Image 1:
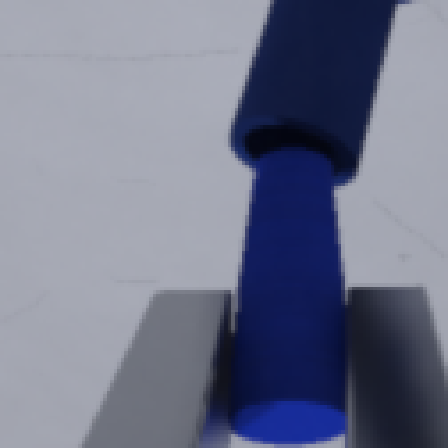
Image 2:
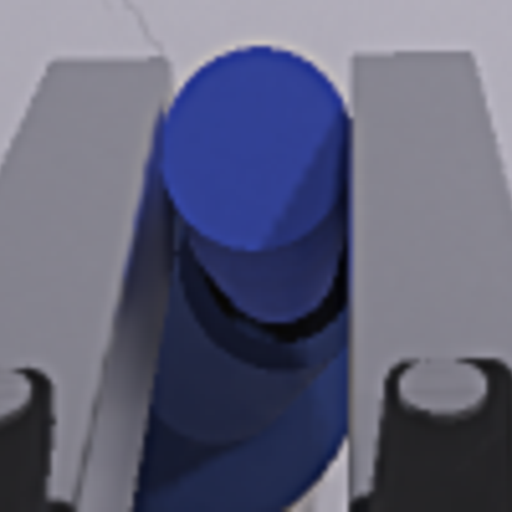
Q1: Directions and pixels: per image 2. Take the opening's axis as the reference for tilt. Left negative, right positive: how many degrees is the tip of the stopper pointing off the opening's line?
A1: 13°
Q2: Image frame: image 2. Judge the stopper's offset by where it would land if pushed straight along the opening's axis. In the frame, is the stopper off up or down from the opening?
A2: down
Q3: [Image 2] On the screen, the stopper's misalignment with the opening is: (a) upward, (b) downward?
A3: (b) downward
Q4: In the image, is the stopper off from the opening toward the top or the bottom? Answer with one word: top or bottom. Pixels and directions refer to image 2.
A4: bottom
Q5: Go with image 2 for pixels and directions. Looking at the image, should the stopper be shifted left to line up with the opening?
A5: No
